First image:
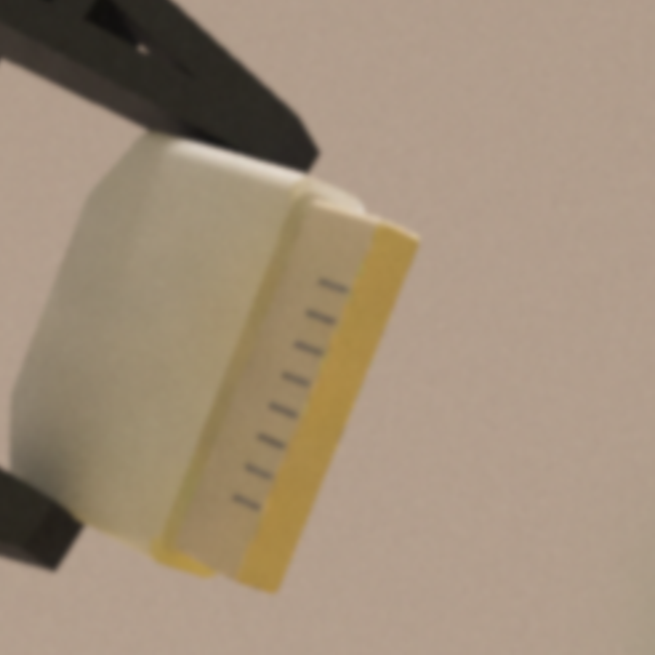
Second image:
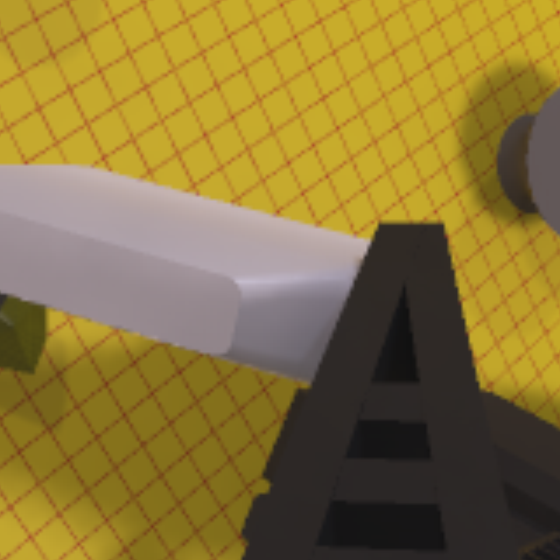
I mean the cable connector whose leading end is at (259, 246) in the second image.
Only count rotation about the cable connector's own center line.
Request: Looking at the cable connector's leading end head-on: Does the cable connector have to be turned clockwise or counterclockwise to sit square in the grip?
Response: Clockwise
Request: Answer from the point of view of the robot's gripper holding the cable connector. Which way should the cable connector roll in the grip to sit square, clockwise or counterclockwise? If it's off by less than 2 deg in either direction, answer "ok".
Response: Counterclockwise
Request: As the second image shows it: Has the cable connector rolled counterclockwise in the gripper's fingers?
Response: No
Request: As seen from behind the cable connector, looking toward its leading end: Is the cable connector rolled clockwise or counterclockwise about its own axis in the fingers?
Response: Clockwise
